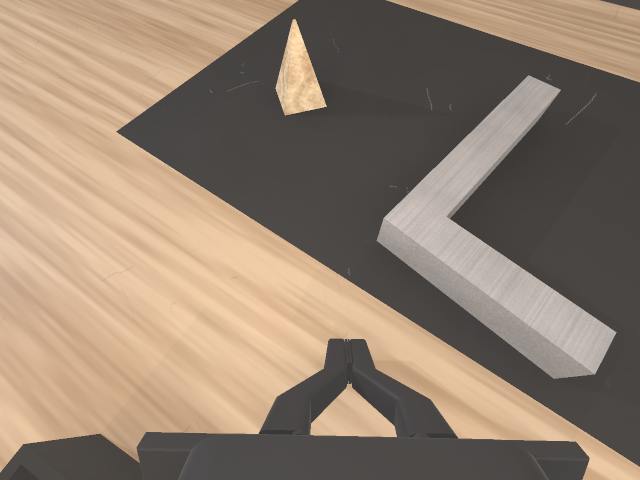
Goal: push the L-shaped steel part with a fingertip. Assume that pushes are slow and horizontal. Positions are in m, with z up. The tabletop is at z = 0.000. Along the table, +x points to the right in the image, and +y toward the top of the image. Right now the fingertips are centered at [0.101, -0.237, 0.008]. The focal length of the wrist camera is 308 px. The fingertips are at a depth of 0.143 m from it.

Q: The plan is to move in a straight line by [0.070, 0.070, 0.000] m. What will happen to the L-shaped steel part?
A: It slides along with almost no turn.
